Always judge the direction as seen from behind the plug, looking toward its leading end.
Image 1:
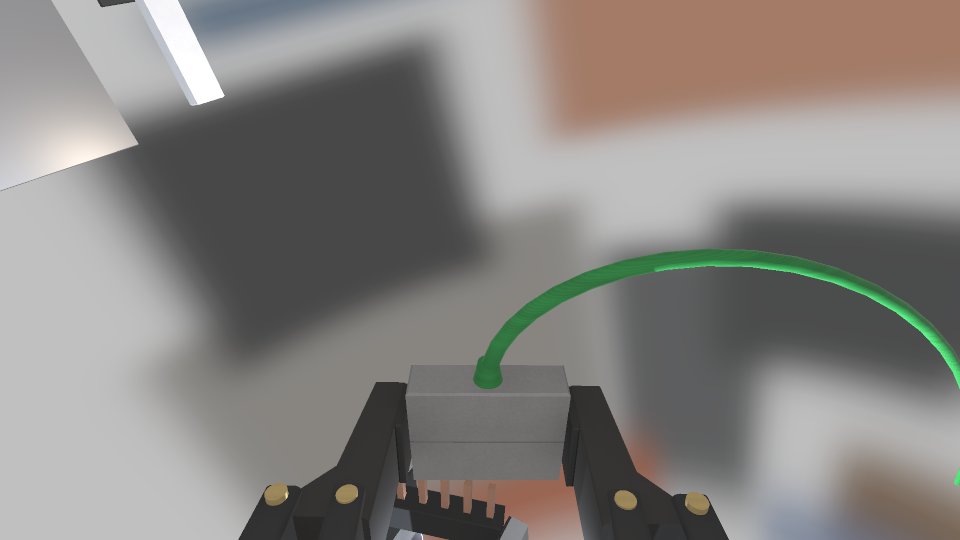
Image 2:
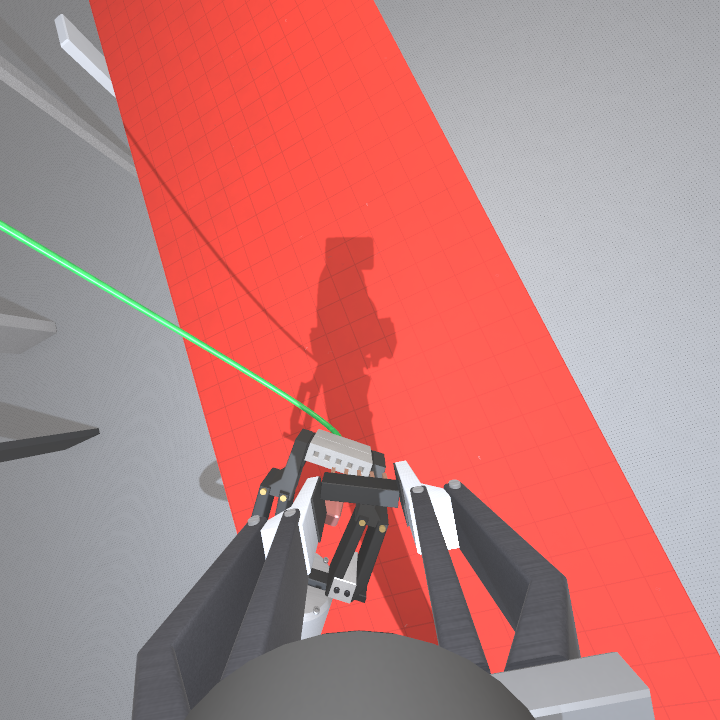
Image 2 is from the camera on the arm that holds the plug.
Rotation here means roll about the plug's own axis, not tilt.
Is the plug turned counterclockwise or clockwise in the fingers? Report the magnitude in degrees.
clockwise, 17°
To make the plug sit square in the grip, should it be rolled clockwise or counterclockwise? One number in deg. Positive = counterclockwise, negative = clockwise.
17
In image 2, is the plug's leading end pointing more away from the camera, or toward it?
away
